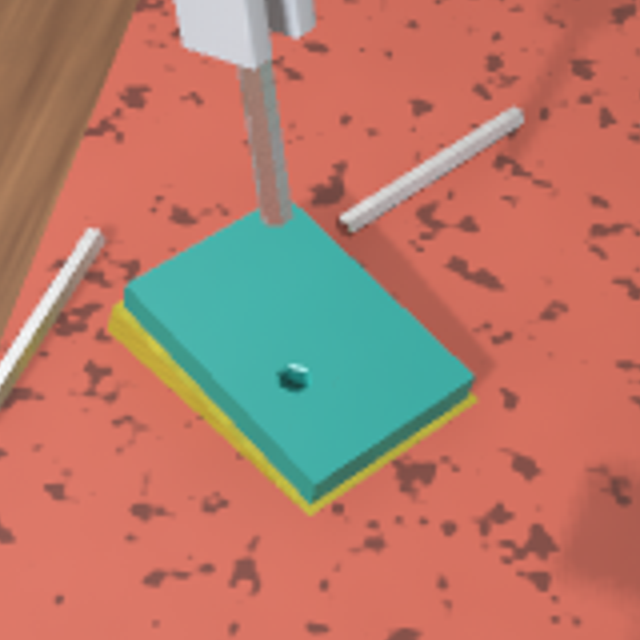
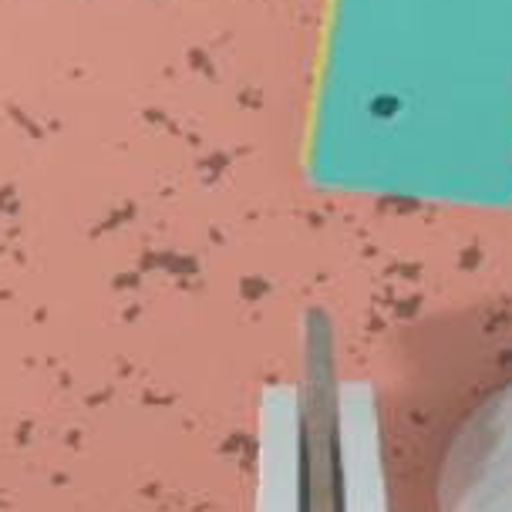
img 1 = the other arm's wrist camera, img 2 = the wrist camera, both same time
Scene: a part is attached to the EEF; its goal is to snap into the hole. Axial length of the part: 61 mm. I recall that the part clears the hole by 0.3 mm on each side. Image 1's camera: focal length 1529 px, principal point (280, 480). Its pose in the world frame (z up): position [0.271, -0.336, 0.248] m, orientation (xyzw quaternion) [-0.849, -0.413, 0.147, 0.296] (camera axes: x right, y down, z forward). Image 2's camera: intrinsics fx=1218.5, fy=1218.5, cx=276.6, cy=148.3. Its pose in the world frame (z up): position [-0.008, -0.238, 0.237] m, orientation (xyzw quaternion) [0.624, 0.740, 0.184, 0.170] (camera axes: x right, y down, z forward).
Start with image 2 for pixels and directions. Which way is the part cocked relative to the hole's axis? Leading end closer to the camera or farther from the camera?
farther

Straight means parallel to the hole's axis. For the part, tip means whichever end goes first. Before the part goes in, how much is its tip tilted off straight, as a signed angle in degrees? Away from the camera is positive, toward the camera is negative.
+18°

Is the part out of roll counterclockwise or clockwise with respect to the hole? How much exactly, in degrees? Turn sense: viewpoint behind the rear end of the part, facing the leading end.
Hard to tell from this view: somewhere between 7° clockwise and 28° counterclockwise. I'd look again from closer, or from another side.

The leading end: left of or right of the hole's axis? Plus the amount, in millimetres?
13.9 mm left

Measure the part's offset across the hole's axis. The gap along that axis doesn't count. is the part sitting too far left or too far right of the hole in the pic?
too far left

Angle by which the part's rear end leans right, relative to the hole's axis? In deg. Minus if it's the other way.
2
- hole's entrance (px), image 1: (293, 378)
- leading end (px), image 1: (277, 219)
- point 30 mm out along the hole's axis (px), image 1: (310, 287)
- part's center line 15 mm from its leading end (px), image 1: (266, 143)
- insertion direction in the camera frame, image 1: [-0.10, 0.52, 0.85]
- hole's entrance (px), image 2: (386, 108)
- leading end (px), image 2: (314, 319)
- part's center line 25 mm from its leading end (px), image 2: (317, 397)
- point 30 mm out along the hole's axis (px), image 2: (391, 202)
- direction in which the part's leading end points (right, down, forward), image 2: [0.01, -0.33, 0.94]
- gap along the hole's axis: 60.6 mm
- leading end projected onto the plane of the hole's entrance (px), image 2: (319, 108)
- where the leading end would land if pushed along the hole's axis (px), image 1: (249, 417)

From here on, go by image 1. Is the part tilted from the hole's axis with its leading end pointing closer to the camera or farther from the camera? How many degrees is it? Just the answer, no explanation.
12° closer

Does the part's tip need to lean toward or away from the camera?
It needs to lean away from the camera.

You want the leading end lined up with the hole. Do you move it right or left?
right
